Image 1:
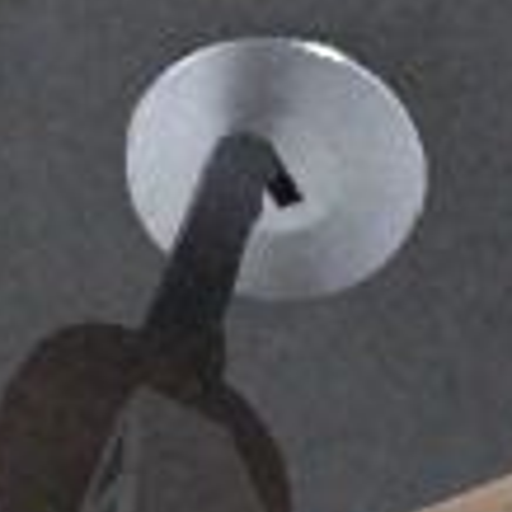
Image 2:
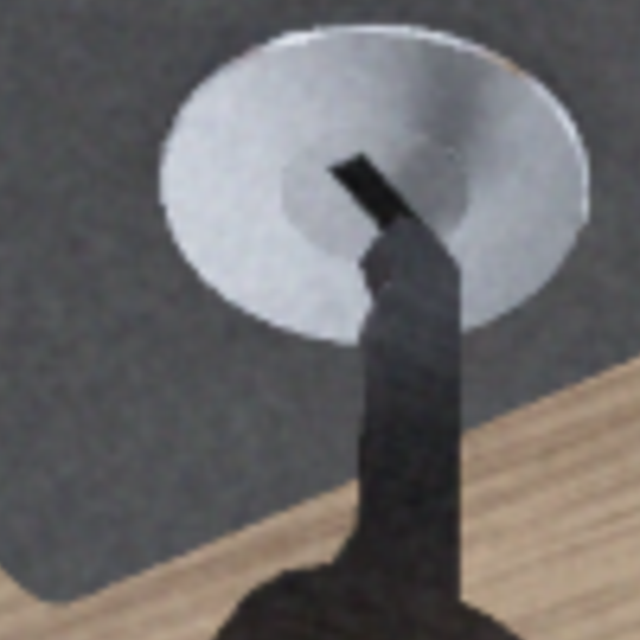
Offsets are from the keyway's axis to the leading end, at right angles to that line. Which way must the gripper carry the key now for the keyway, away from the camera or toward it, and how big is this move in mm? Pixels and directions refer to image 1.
Away from the camera, 2.9 mm.
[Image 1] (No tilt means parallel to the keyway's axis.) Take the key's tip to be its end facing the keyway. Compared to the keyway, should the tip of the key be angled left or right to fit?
Left.
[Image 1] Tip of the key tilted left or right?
Right
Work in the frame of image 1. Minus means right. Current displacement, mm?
2.8 mm
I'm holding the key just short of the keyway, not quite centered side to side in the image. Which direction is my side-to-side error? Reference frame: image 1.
Leftward.
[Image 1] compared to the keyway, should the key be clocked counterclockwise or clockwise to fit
clockwise
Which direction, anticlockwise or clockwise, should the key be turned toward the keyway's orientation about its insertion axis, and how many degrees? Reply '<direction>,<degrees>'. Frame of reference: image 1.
clockwise,30
